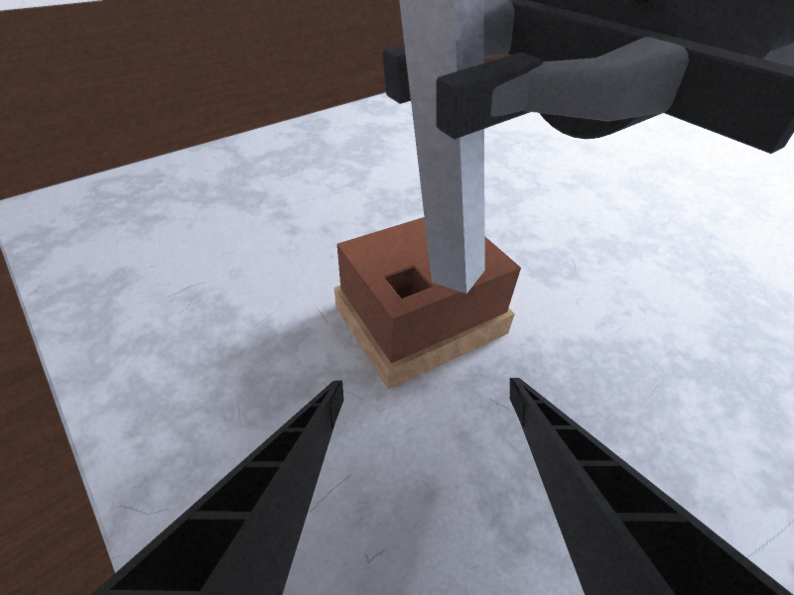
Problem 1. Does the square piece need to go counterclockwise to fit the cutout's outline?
No
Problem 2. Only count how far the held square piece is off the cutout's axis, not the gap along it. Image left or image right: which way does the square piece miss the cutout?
Image right
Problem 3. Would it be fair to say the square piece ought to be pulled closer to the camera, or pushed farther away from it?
pushed
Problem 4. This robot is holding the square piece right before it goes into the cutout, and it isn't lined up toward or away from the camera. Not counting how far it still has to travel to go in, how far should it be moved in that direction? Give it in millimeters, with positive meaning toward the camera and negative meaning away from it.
-26.8 mm
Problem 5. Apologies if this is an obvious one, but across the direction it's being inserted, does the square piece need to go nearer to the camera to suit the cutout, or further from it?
further
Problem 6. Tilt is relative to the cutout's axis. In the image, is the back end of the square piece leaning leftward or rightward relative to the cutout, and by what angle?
Leftward, 10.2°
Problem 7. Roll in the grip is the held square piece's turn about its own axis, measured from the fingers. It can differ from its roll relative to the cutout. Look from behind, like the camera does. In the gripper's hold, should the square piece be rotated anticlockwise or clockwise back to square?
It should be rotated clockwise by 26.1 degrees.
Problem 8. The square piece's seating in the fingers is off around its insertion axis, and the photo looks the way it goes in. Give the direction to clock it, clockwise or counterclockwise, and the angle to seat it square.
clockwise, 26.1°
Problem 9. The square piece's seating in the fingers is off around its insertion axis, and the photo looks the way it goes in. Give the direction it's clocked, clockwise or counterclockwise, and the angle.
counterclockwise, 26.1°
